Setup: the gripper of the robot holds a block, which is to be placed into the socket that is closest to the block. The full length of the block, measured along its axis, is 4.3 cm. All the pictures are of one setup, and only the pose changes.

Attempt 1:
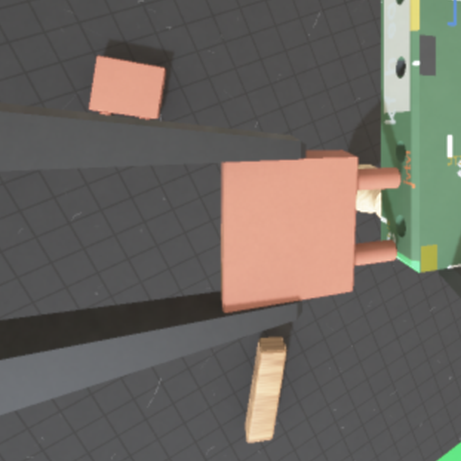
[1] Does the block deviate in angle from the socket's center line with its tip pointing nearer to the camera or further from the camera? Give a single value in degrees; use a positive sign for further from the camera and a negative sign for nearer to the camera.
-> 0.3

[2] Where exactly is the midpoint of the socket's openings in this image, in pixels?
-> (400, 189)

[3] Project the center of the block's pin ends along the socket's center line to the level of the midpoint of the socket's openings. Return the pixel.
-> (399, 213)

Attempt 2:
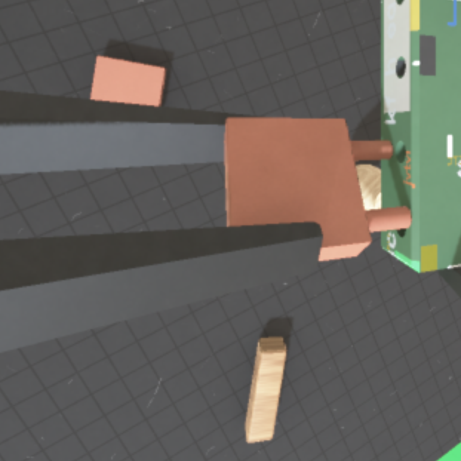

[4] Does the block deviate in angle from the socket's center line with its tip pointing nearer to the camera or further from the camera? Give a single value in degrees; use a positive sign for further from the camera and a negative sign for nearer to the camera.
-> 0.0

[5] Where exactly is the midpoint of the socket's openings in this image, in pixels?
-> (400, 189)

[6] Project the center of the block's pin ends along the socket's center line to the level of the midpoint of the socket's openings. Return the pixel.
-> (399, 181)

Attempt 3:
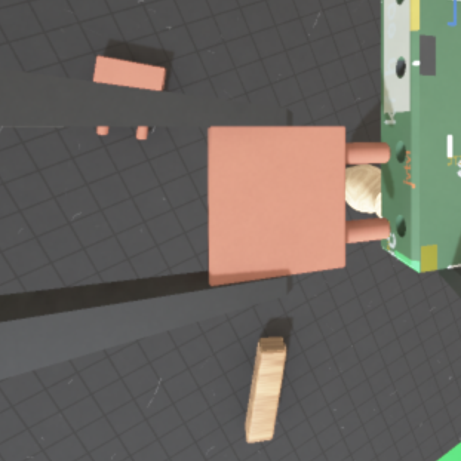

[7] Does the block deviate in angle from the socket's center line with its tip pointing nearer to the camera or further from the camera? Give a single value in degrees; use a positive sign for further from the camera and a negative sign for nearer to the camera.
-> 0.0

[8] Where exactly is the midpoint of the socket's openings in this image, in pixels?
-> (400, 189)

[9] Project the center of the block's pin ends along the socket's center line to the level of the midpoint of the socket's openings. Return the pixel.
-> (400, 189)
